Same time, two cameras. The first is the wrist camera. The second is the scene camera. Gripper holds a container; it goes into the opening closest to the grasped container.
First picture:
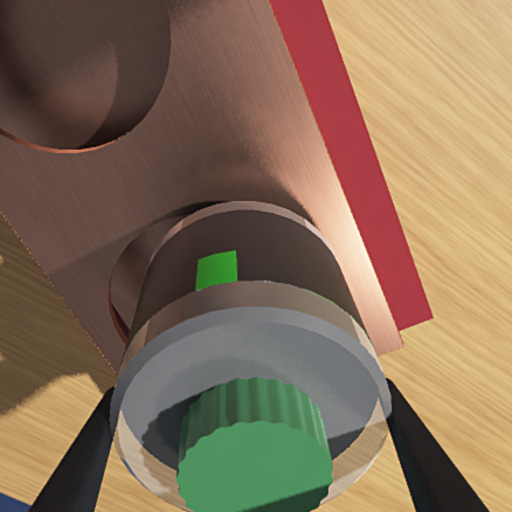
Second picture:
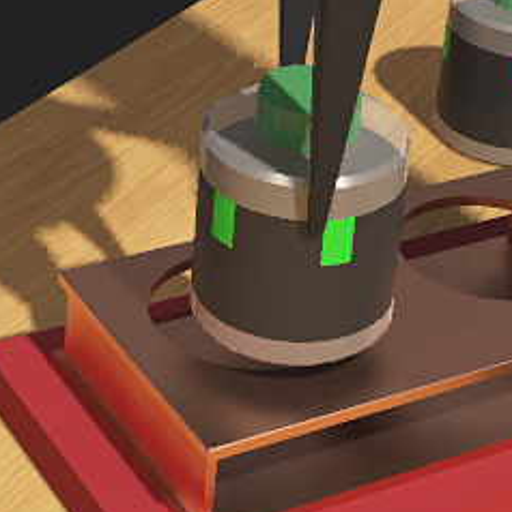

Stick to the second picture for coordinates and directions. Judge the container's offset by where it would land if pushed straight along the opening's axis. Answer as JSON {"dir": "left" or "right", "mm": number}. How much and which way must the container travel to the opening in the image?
{"dir": "left", "mm": 11}
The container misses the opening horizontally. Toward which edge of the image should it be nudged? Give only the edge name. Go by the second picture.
left
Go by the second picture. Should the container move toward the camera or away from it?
away
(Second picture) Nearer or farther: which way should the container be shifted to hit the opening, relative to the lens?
Farther
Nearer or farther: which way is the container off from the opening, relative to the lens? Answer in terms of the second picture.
Nearer
